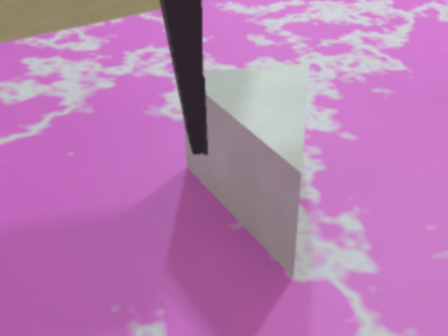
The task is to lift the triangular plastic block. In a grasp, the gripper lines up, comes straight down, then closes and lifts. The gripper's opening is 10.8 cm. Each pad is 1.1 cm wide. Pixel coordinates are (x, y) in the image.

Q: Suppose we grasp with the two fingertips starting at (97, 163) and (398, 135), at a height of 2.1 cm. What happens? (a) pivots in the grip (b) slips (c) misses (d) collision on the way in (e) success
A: e
